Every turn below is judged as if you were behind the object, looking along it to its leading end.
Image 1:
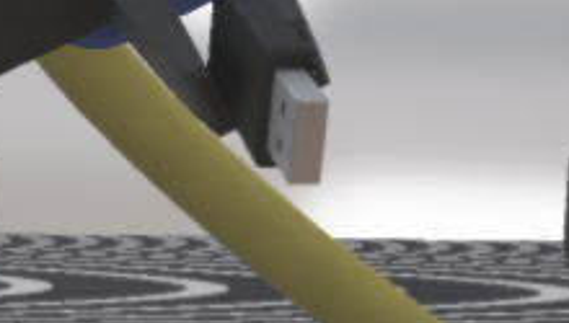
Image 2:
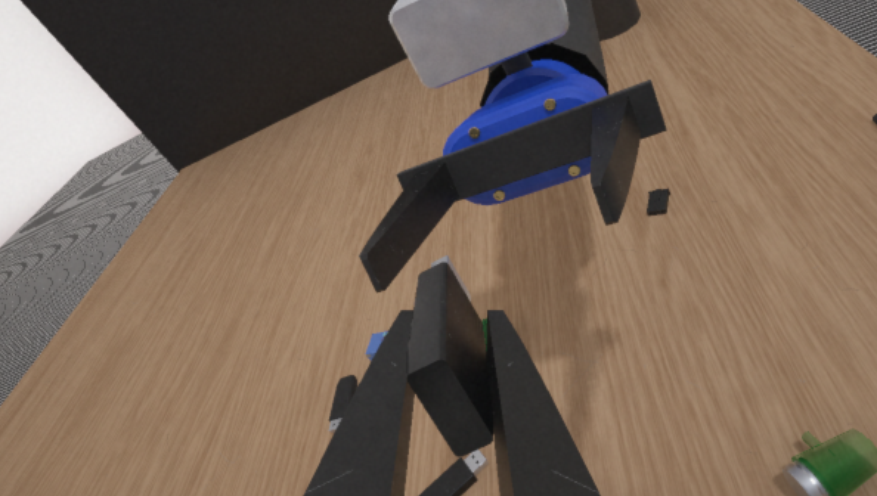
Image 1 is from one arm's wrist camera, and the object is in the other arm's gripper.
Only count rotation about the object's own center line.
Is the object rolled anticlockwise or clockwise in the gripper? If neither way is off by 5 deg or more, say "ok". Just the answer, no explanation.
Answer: Anticlockwise
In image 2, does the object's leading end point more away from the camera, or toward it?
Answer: Away
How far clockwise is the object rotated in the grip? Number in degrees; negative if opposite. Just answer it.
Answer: -28
